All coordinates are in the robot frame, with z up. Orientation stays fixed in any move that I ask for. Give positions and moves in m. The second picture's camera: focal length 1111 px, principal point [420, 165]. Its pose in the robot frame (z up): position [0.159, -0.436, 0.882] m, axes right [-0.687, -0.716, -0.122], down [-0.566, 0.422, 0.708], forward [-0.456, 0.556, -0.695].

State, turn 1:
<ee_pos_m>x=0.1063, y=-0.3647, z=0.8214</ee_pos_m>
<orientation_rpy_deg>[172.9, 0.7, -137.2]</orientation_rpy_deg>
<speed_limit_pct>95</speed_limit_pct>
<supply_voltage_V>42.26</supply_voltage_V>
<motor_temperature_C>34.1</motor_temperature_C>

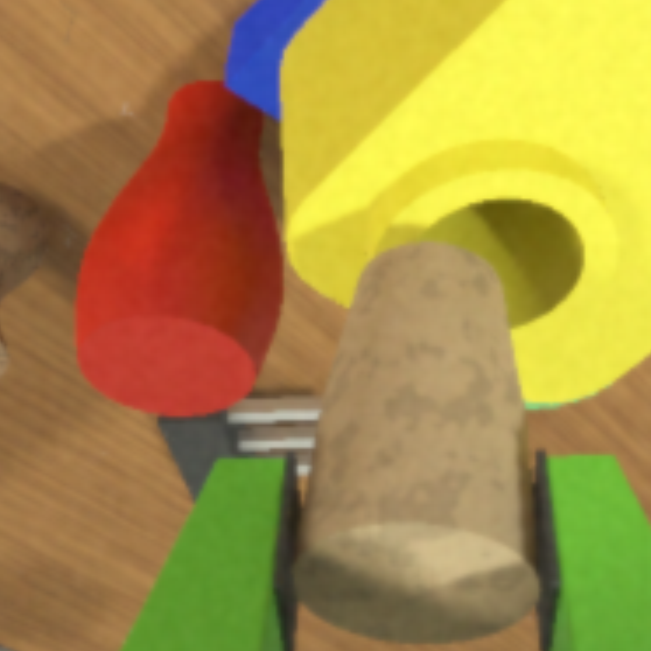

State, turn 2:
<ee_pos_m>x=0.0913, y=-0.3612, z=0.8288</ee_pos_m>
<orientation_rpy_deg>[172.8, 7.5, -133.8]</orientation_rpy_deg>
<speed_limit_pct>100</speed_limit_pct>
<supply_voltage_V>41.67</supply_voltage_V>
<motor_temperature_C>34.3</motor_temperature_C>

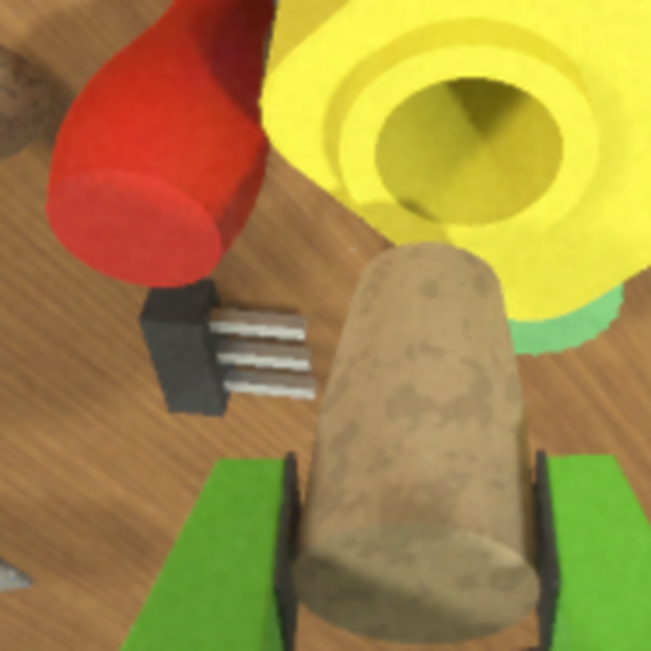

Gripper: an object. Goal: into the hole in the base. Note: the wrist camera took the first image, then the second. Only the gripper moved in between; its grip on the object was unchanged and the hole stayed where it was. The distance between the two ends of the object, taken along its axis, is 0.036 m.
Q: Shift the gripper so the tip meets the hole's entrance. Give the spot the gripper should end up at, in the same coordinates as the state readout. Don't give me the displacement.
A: x=0.0961, y=-0.3700, z=0.8153
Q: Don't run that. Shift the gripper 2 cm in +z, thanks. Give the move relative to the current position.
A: x=0.0000, y=0.0000, z=0.0200
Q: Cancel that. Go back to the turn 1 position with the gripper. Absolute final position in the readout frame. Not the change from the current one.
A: x=0.1063, y=-0.3647, z=0.8214
